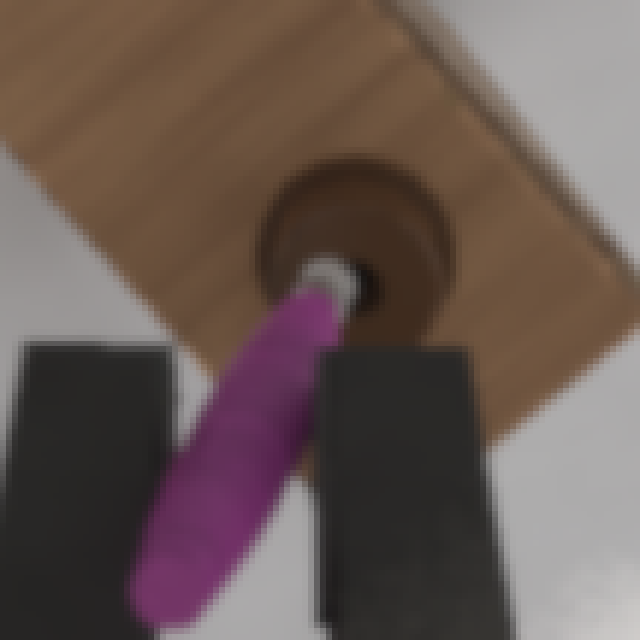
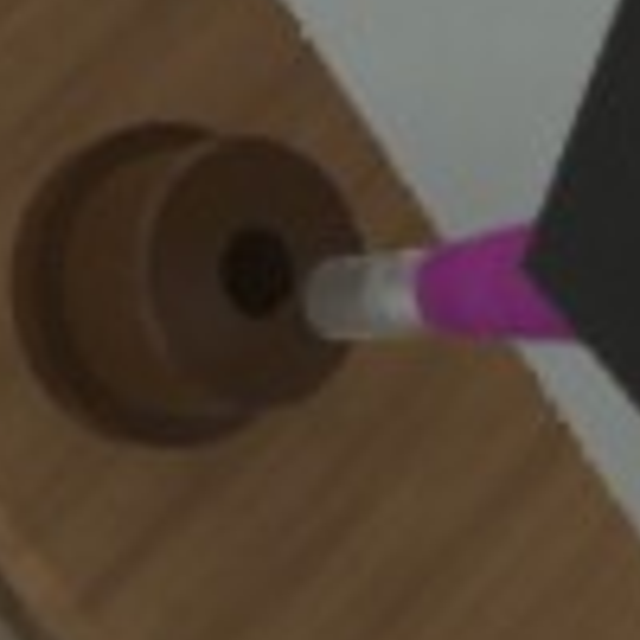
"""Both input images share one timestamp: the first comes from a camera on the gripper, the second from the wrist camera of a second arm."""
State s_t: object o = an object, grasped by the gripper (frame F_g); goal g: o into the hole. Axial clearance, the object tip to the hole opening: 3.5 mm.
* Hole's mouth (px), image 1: (356, 289)
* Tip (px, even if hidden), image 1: (329, 282)
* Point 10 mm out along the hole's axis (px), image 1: (356, 326)
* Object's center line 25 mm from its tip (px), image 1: (277, 383)
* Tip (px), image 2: (328, 300)
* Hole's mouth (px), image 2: (259, 273)
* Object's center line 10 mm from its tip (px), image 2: (455, 288)
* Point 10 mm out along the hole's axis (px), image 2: (359, 258)
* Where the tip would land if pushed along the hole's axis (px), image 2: (294, 304)
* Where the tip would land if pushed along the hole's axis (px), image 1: (329, 270)
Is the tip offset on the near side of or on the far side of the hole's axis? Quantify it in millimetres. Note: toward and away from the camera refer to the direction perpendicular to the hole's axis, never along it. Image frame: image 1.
1.7 mm to the near side
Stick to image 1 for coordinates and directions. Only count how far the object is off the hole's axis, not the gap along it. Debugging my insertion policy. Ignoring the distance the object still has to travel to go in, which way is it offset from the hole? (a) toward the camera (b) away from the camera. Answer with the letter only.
a
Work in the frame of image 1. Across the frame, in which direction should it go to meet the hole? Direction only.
right
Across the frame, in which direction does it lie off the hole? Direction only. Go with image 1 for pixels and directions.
left
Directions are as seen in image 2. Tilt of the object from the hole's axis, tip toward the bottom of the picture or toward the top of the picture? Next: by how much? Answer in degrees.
1.3° up
